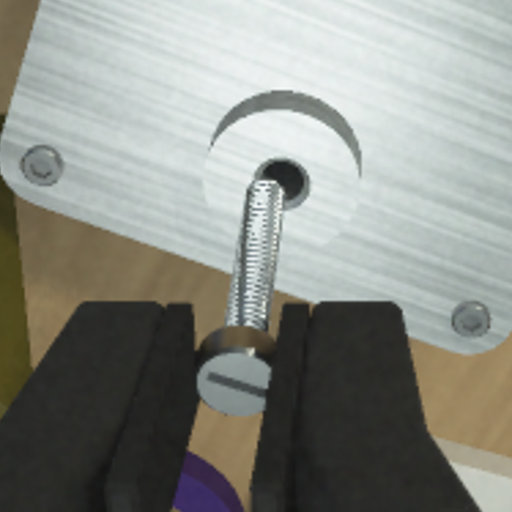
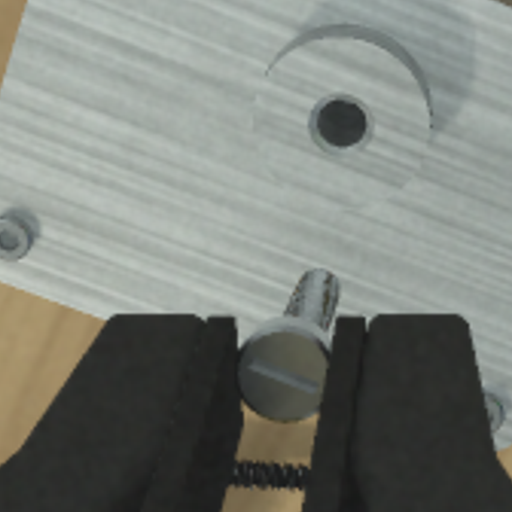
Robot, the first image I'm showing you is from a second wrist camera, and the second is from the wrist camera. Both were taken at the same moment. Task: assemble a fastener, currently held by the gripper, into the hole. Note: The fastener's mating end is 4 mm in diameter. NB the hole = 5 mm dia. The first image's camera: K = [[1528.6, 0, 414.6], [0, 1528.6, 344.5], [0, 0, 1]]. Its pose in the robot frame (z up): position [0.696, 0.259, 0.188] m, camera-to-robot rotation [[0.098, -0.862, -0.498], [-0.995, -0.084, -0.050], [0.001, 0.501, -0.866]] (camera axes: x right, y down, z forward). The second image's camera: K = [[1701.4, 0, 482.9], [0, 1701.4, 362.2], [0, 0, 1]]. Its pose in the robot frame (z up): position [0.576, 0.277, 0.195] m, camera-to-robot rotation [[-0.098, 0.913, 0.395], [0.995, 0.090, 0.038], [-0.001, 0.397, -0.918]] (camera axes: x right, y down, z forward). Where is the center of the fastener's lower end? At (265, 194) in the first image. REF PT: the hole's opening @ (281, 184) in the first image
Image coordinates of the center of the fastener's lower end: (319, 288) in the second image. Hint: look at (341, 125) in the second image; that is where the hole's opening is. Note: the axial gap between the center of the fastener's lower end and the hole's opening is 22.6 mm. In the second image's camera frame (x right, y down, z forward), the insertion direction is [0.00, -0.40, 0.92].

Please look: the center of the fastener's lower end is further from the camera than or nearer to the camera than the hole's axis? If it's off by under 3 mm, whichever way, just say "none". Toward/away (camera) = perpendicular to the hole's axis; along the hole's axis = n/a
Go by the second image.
further
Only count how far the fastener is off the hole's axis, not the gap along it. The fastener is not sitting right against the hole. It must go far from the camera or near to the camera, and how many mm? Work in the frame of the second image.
Near to the camera, by 8.8 mm.
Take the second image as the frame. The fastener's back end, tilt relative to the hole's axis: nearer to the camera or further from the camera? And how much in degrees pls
8° nearer
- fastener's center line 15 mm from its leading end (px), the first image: (252, 283)
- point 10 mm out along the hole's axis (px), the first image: (274, 222)
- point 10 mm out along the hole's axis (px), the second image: (333, 153)
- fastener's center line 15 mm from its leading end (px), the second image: (303, 328)
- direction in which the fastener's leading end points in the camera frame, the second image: [0.00, -0.26, 0.97]
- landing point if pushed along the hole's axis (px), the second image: (339, 210)
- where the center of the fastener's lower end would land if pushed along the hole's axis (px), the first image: (282, 109)
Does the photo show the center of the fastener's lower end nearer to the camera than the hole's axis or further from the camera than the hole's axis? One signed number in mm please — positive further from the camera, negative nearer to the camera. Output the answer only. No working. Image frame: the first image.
-8.9
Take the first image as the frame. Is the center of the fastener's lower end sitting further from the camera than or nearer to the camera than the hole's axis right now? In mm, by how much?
8.9 mm nearer
